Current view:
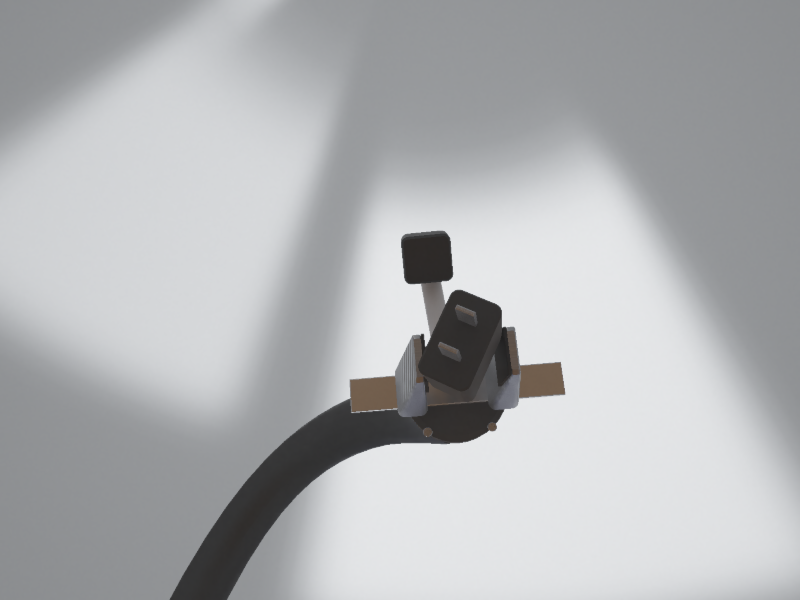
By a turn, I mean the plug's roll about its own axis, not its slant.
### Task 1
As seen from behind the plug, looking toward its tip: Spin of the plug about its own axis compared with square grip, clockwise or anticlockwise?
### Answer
anticlockwise
